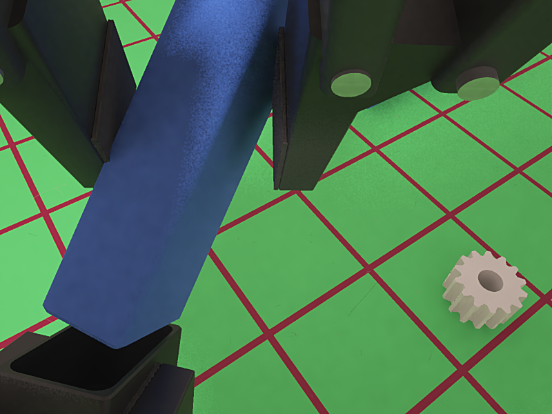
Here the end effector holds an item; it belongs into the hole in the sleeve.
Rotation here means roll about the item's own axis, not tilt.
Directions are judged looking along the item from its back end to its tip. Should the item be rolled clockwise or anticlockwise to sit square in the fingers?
anticlockwise
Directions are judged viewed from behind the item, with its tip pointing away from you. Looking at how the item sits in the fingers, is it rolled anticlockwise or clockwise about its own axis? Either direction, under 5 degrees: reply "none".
clockwise
